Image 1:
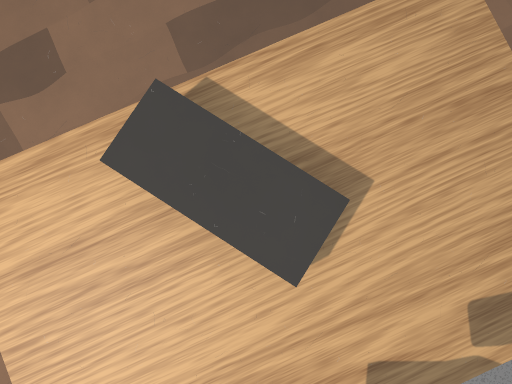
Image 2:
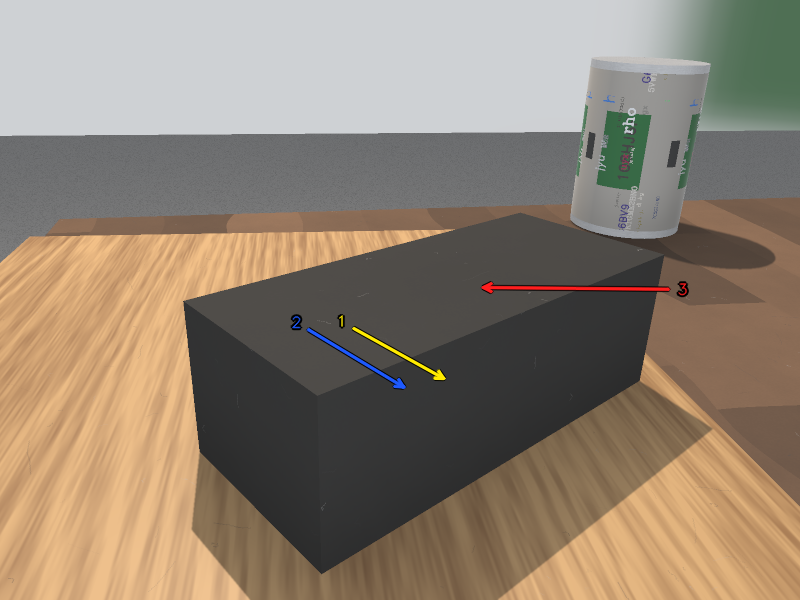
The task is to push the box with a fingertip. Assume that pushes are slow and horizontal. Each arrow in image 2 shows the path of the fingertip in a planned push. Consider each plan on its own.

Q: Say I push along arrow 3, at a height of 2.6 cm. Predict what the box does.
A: It slides, and turns counterclockwise by about 30° (seen from above).

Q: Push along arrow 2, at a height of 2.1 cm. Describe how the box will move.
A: It slides, and turns counterclockwise by about 25° (seen from above).
